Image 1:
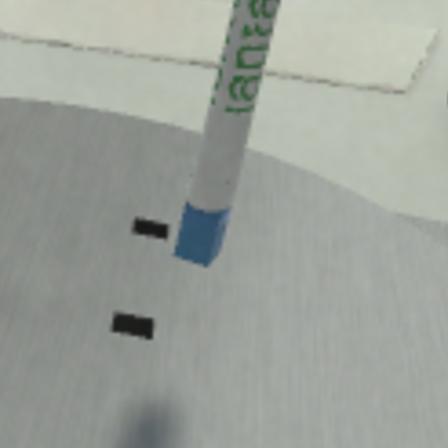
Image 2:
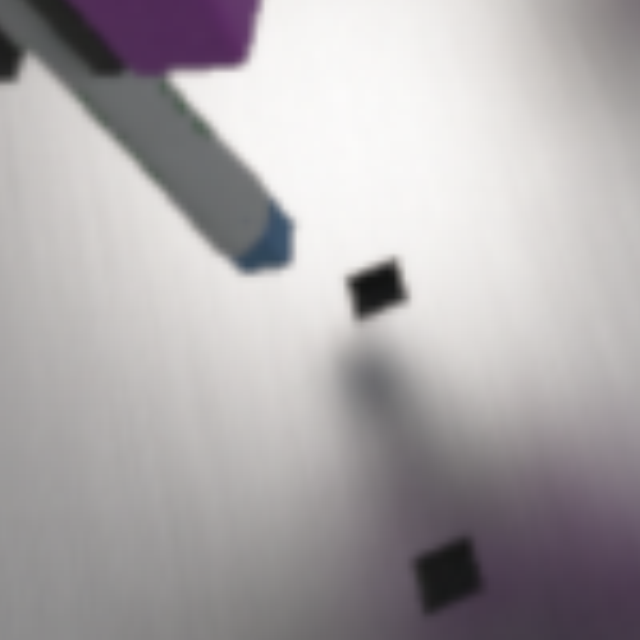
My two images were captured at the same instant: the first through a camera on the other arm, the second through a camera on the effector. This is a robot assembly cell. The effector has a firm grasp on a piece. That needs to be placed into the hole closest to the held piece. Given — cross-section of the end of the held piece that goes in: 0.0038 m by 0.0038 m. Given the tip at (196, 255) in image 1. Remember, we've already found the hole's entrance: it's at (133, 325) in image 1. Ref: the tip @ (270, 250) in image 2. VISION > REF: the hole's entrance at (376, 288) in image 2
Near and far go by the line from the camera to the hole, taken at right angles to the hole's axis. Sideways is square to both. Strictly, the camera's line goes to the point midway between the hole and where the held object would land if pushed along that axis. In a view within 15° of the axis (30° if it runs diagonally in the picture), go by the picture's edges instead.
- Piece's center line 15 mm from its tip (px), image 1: (228, 121)
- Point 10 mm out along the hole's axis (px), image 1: (151, 244)
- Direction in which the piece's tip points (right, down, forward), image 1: [-0.18, 0.84, 0.51]
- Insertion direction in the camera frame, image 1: [-0.18, 0.84, 0.52]
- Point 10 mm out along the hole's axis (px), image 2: (336, 238)
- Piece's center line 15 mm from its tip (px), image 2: (192, 164)
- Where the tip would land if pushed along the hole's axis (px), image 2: (315, 300)
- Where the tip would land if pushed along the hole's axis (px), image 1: (176, 339)

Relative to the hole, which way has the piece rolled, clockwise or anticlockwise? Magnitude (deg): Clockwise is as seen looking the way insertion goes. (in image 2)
Hard to tell from this view: somewhere between 28° clockwise and 9° anticlockwise. A closer look or another angle would help.

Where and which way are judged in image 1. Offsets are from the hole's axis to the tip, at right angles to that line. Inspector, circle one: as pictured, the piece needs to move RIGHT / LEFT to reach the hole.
Left

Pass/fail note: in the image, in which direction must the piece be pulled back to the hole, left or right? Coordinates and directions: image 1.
Left
